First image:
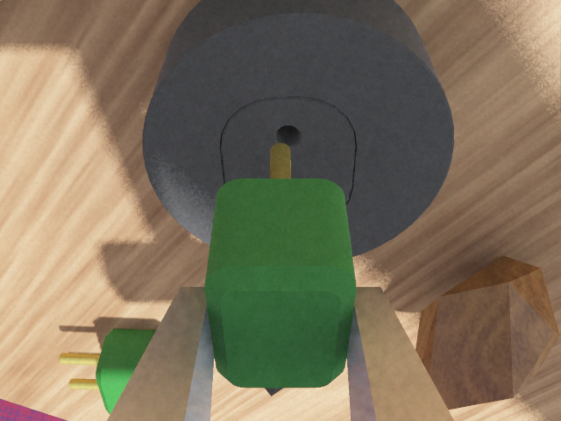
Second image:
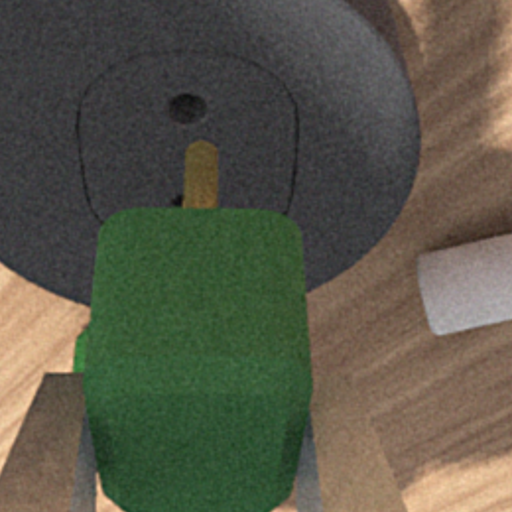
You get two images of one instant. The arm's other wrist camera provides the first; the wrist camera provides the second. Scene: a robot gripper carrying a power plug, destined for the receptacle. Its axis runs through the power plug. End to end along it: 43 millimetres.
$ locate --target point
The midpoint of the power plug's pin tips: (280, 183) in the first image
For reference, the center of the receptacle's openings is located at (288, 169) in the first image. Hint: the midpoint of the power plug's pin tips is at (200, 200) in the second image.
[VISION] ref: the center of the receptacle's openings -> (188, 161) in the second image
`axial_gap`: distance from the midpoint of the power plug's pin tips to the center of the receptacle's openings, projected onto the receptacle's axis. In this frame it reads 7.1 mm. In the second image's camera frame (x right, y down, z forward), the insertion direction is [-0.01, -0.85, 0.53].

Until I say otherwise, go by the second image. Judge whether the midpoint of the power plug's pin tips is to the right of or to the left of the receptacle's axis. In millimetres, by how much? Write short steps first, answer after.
Leading end at (200, 200), receptacle at (188, 161)
Gap along the axis ≈ 7.1 mm
Pushed straight in, it lands at (201, 168)
Its miss has a component of 13.2 px right
Scale that way ≈ 6.76 px/mm
Offset = 13.2 / 6.76 = 2.0 mm
Answer: 2.0 mm right

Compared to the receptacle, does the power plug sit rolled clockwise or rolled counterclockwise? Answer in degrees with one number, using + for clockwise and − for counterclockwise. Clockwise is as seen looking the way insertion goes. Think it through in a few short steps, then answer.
Across its leading end, its midline runs from (186, 200) to (215, 201)
Matched to the receptacle, that would run from (186, 200) to (215, 200)
So it's rolled about 1° clockwise
Answer: +1

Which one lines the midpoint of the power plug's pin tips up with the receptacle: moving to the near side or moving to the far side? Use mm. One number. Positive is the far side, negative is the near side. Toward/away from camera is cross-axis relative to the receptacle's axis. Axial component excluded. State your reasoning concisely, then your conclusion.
The second image: leading end at (200, 200), receptacle at (188, 161)
The first image: leading end at (280, 183), receptacle at (288, 169)
Let g be the gap along the axis, d the offset away from the second image's camera, and s the offset to the right in the second image
s ≈ 2.0 mm
In the second image it looks 5.7 mm out along the axis: 0.66 g + 0.75 d - 0.01 s = 5.7
In the first image it looks 3.2 mm out along the axis: 0.62 g - 0.79 d - 0.03 s = 3.2
Solving: g = 7.1 mm, d = 1.4 mm
Answer: -1.4
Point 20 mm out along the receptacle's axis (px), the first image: (289, 227)
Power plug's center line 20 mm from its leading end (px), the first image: (280, 246)
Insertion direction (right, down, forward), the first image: [0.00, -0.67, 0.74]
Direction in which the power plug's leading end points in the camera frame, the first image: [0.00, -0.67, 0.74]
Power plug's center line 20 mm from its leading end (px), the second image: (199, 307)
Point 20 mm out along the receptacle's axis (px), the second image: (185, 259)
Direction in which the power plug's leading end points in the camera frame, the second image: [-0.01, -0.85, 0.53]
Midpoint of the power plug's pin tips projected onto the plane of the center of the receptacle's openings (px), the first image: (280, 164)

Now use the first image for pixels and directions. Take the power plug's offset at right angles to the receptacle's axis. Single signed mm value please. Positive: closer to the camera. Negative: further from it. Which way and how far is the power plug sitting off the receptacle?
1.4

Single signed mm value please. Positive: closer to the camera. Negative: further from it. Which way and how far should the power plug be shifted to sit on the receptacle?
-1.4
